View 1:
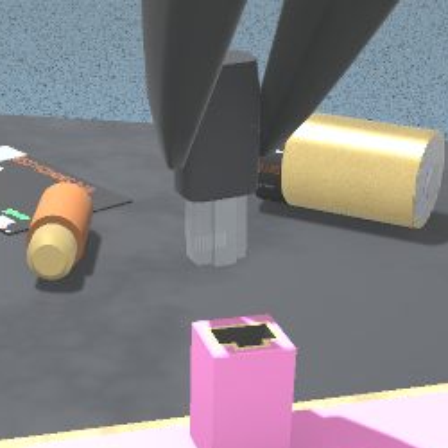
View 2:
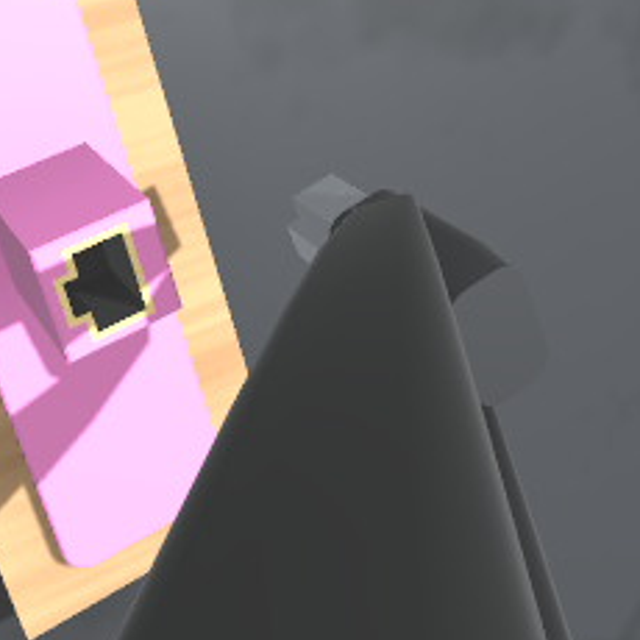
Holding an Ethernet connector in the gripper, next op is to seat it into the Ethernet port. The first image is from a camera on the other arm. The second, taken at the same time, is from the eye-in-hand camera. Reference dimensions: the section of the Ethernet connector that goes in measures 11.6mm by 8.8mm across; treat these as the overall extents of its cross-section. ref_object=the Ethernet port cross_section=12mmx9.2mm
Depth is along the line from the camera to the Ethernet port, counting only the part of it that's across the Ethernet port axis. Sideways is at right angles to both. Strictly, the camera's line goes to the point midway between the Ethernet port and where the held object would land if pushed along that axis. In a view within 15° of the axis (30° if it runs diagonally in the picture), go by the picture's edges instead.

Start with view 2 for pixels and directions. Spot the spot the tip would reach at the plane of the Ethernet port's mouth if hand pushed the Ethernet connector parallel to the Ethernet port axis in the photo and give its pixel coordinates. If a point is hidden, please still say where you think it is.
(310, 208)
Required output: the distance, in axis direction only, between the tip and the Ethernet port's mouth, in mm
4.7
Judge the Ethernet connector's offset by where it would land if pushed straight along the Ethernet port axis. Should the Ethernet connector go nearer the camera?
Yes
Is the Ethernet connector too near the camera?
No
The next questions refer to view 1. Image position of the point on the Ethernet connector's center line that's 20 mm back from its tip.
(216, 167)
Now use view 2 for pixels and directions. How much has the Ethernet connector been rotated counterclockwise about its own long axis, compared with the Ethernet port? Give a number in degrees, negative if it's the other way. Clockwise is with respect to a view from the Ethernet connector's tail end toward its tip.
7
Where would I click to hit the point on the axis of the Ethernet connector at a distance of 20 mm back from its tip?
(398, 268)
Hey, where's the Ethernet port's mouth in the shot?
(109, 282)
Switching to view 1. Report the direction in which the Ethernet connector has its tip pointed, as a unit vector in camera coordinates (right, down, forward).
[0.02, 0.83, 0.56]
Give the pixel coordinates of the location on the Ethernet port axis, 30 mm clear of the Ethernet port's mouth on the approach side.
(249, 188)
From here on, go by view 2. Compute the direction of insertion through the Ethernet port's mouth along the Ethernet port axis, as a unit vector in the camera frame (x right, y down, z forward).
[-0.51, -0.20, 0.84]
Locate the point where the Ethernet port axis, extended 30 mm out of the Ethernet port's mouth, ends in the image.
(196, 381)
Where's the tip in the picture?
(325, 219)
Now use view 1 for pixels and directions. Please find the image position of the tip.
(215, 256)
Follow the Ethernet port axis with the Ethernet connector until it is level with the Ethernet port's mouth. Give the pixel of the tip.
(215, 276)
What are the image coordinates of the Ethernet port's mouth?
(243, 334)
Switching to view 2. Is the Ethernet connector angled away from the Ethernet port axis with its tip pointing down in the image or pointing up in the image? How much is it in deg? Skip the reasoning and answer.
0 degrees
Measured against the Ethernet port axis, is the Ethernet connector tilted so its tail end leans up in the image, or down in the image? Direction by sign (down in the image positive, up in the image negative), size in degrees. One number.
0
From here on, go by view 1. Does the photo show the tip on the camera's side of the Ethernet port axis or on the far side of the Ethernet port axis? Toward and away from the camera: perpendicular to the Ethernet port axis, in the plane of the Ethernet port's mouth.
Far side
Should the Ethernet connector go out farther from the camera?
No
